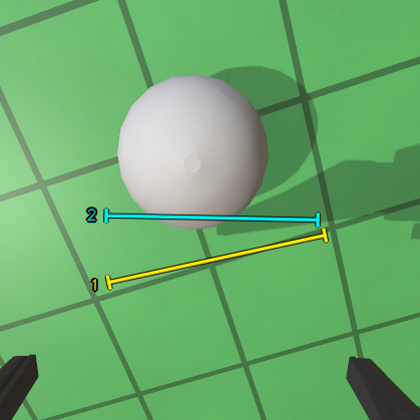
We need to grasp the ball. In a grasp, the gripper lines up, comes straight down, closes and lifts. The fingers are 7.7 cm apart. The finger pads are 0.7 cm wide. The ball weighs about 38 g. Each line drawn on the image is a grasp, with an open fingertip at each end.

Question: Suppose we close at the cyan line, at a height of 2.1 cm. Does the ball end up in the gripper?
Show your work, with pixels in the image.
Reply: Open fingertips: (106, 215) and (317, 219)
Way in: clear.
The fingers overlap it by 1.9 cm from their tips.
They only catch its edge, so the first finger pushes it aside.
Answer: No.
